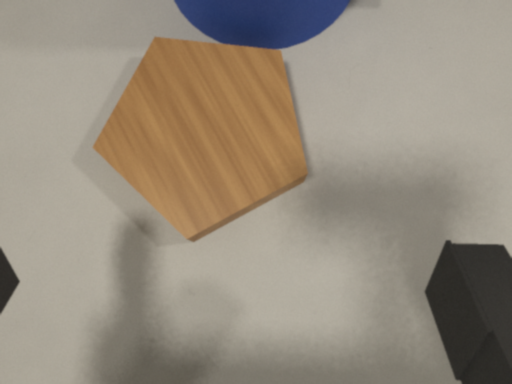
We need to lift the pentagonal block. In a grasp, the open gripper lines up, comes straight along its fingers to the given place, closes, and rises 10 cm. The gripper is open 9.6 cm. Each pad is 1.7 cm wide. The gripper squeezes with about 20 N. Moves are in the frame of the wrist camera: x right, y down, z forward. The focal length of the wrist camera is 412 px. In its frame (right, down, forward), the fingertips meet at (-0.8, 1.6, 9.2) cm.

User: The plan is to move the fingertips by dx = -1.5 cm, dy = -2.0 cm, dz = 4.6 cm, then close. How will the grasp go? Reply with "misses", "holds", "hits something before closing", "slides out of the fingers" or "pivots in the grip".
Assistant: misses

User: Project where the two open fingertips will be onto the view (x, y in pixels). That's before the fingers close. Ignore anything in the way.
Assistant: (44, 174) and (329, 180)
